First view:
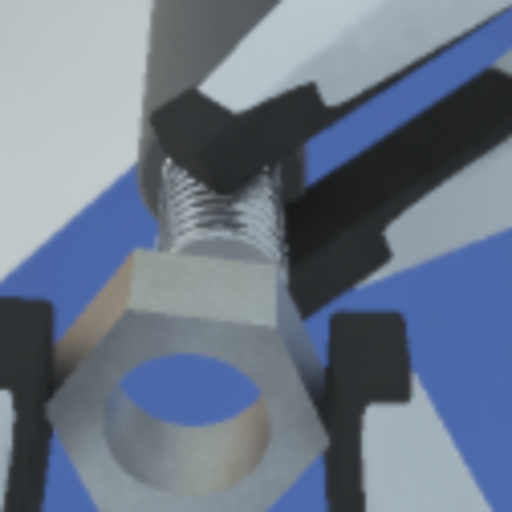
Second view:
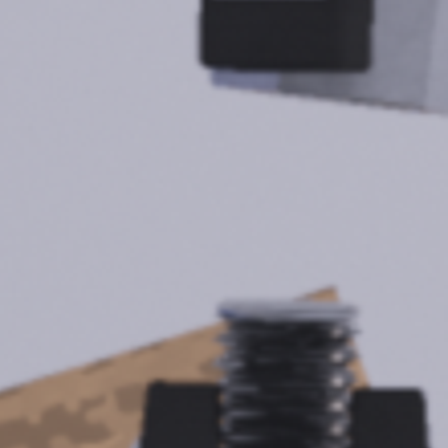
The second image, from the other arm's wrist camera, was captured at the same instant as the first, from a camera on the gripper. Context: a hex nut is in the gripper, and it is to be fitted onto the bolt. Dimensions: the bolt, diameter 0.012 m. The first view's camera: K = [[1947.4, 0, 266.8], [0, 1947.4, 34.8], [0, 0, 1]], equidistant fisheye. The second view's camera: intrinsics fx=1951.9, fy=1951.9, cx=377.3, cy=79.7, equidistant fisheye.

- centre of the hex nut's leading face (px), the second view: [347, 102]
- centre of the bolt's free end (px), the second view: [288, 304]
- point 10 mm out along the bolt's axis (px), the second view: [291, 177]
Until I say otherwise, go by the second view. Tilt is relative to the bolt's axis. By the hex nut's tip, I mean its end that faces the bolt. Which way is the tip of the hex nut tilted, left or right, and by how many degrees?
Left, 5 degrees
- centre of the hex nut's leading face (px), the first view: [192, 359]
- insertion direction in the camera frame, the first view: [-0.01, -0.44, 0.90]
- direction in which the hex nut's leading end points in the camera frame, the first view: [0.01, -0.36, 0.93]
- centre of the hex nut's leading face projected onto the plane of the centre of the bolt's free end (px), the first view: [195, 253]
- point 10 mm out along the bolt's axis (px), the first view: [219, 353]
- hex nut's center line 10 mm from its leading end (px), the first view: [187, 425]
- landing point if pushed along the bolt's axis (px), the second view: [341, 305]
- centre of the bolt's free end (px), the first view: [220, 288]
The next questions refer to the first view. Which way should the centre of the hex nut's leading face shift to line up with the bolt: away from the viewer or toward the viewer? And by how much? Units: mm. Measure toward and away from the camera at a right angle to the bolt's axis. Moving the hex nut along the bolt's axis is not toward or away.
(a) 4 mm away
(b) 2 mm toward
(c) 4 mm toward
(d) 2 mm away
a
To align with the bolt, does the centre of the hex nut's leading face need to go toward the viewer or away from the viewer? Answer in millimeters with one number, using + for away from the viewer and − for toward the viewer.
+4
